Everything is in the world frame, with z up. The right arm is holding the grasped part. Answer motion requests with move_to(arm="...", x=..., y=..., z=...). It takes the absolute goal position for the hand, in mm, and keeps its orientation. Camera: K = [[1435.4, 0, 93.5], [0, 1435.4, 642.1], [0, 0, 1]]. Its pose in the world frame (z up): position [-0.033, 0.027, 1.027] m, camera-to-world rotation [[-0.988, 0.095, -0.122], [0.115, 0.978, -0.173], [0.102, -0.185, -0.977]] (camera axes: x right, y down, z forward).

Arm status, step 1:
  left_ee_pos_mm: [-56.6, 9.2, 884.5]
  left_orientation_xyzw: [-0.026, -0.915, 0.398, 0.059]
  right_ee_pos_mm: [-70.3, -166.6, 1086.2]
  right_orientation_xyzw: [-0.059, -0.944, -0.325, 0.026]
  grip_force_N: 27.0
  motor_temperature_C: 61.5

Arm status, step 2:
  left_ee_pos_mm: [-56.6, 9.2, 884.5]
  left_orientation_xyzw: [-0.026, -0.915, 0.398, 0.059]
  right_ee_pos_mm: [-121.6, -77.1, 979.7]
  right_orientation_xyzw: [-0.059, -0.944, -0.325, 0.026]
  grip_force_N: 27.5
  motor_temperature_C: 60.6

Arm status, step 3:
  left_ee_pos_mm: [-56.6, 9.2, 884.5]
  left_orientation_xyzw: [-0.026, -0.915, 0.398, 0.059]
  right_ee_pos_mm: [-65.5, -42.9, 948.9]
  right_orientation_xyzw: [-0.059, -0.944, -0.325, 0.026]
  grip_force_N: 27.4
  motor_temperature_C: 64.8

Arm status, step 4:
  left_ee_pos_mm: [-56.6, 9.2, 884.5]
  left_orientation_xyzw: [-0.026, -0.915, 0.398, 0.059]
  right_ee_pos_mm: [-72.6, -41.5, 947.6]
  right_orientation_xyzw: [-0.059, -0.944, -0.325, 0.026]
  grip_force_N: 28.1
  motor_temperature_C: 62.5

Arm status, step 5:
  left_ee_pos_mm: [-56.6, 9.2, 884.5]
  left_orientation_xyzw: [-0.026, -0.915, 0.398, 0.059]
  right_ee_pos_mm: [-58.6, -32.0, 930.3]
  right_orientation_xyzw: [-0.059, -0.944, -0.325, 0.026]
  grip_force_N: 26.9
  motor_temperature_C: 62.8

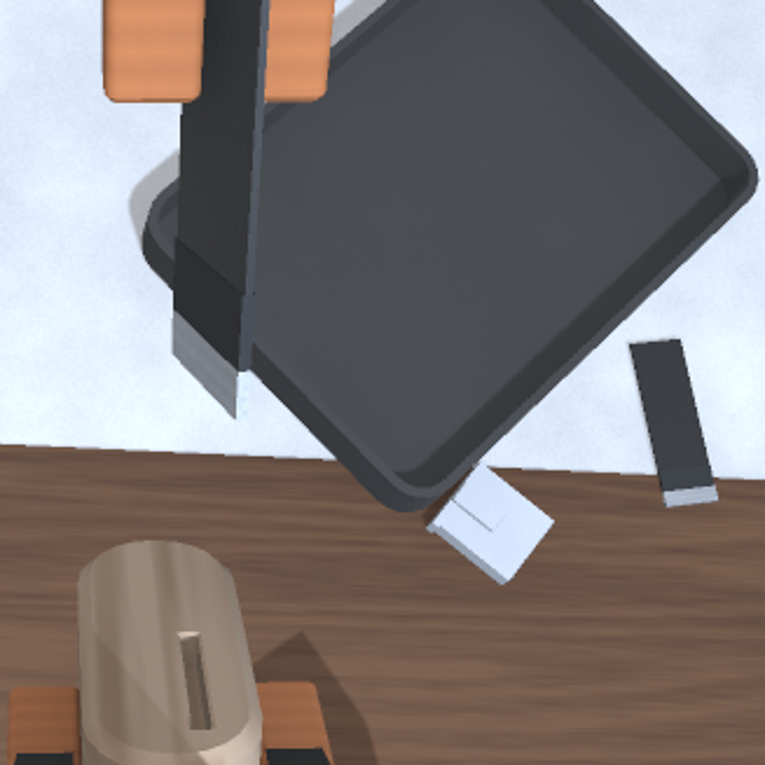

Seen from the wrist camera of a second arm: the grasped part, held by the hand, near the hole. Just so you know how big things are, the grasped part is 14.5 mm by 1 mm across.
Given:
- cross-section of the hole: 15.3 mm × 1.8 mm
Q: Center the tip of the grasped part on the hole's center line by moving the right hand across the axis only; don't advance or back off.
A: move_to(arm="right", x=-58.6, y=-32.0, z=930.3)
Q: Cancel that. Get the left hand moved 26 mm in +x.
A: move_to(arm="left", x=-30.6, y=9.2, z=884.5)
